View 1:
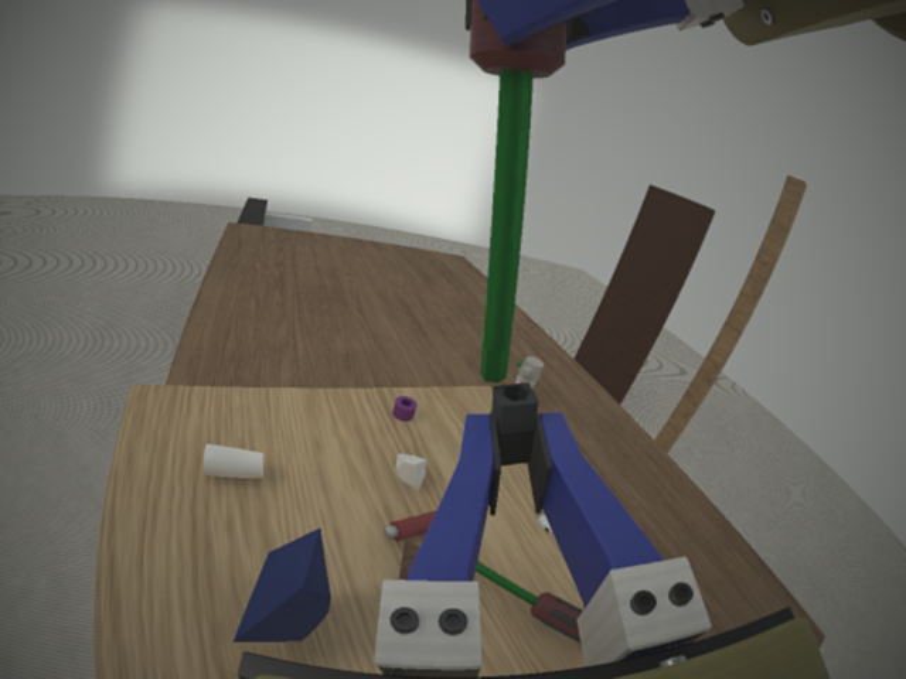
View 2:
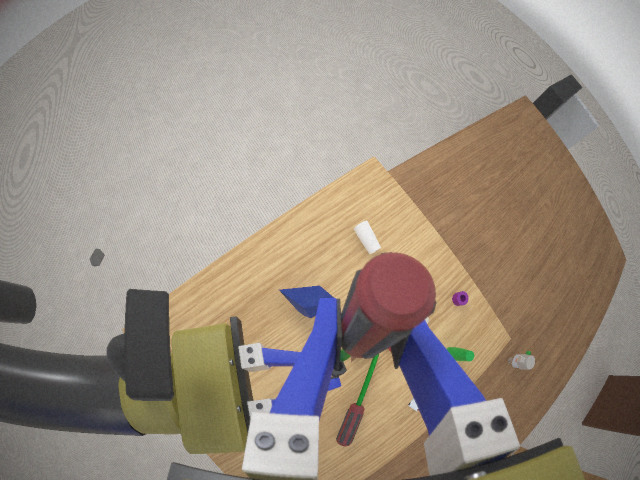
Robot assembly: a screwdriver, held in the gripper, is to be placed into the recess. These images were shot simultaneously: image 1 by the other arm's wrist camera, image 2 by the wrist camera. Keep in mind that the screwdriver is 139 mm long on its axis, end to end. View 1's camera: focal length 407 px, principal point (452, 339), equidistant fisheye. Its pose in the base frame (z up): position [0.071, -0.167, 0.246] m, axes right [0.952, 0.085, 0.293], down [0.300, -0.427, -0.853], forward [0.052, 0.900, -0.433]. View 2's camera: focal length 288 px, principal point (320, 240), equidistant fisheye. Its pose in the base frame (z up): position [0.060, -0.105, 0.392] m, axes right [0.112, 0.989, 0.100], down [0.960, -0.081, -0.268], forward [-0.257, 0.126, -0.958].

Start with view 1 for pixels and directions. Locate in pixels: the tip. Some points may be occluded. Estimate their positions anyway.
(493, 377)

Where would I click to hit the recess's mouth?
(515, 393)

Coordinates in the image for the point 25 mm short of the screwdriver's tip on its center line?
(501, 290)

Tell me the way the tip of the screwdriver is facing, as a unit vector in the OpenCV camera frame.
[-0.04, 0.88, 0.47]

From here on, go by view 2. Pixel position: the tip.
(343, 356)

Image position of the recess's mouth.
(338, 366)

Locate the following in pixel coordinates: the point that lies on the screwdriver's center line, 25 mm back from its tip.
(347, 351)

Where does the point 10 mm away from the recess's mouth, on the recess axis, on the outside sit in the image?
(339, 364)

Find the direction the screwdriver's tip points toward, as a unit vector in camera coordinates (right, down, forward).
[-0.02, 0.50, 0.87]

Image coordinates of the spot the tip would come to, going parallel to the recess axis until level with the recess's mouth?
(342, 357)

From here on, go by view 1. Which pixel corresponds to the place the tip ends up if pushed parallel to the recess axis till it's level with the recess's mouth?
(492, 382)

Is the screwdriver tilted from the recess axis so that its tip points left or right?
Left

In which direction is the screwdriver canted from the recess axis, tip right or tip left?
Left

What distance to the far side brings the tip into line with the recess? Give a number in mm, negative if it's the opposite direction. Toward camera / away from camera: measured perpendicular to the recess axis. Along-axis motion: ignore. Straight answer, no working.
-4

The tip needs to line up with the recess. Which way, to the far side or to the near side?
Near side

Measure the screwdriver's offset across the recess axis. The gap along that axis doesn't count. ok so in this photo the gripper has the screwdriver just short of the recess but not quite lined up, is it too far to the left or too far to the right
too far to the left

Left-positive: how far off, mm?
6 mm

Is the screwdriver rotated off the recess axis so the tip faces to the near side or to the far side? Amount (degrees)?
0.9 degrees to the near side

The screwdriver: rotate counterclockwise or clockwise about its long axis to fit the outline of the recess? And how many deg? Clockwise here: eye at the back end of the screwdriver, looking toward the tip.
22.6 degrees counterclockwise

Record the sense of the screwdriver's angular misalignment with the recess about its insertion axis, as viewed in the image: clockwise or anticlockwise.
clockwise
